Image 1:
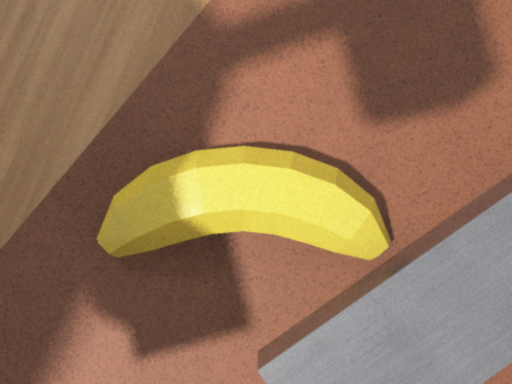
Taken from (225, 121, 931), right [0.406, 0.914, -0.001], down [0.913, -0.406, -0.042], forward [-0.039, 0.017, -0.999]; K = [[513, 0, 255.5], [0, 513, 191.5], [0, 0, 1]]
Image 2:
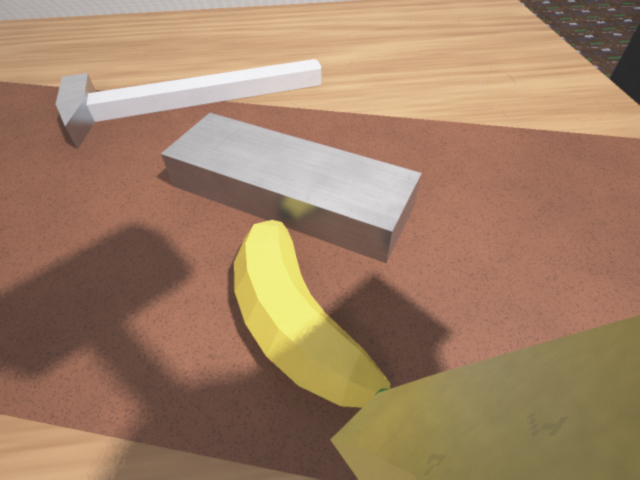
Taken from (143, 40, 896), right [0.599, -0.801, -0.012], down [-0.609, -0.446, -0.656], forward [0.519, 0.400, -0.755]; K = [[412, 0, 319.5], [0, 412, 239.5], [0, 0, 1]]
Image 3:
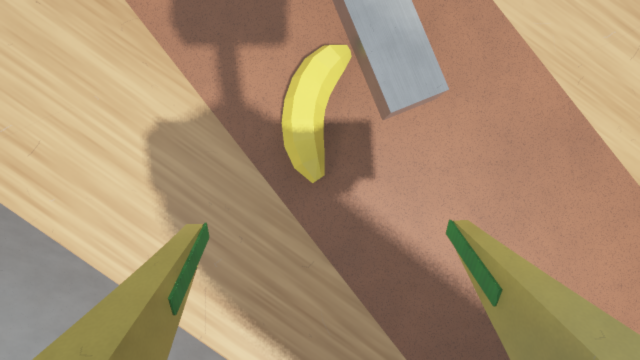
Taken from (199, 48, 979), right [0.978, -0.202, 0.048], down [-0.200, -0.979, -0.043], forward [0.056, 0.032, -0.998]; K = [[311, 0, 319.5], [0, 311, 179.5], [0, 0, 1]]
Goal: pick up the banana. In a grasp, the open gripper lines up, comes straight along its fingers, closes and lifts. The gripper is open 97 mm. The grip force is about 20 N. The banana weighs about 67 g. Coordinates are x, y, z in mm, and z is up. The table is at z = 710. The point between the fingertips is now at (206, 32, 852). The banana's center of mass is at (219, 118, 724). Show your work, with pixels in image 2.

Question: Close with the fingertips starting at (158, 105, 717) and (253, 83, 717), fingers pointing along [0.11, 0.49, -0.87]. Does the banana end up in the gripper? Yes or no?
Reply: Open fingertips: (220, 431) and (385, 301)
Their height above the table: 7 mm
Way in: clear.
The fingers overlap it by 24 mm from their tips.
Width at the pads: 32 mm
Once gripped, the pads press on it about 5° from head-on.
Weight: about 67 g
Center of mass: (289, 305)
The pads can hold that.
Answer: Yes
